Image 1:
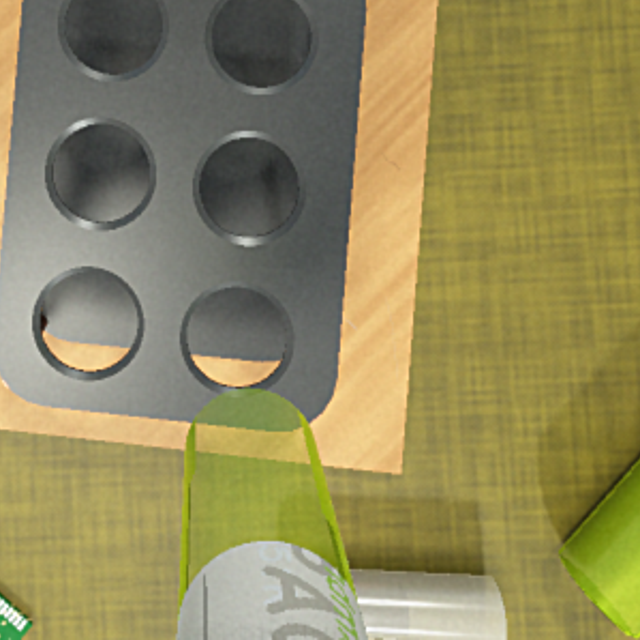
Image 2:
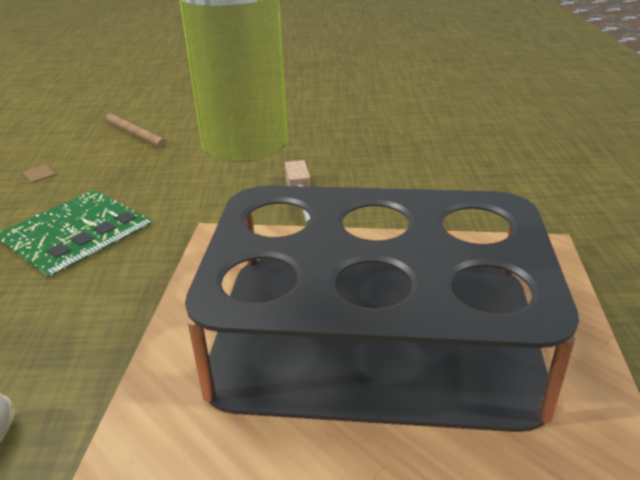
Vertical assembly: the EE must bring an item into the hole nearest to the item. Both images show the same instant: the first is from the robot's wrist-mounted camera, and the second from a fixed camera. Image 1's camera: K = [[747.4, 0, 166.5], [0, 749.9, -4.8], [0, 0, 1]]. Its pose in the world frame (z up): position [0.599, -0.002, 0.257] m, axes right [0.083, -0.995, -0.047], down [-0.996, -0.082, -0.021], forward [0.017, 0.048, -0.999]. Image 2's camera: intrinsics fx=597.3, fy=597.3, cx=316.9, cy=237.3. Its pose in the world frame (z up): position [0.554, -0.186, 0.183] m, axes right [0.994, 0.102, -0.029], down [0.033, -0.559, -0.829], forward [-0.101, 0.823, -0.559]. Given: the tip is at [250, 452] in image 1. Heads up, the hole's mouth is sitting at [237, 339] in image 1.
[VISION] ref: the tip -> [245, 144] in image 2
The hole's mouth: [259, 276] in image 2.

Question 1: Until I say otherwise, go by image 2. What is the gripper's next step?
It's lined up and straight, so push it straight in.
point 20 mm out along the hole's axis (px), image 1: [240, 375]
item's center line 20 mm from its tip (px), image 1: [257, 519]
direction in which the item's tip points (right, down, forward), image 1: [0.05, 0.02, 1.00]
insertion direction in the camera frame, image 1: [0.05, 0.02, 1.00]
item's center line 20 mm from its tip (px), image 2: [238, 82]
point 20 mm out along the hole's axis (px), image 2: [254, 229]
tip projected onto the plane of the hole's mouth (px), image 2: [259, 276]
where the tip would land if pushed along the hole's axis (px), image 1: [237, 339]

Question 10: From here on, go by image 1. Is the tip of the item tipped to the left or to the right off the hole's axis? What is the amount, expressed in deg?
0°

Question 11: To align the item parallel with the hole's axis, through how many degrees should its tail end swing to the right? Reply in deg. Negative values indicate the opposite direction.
0
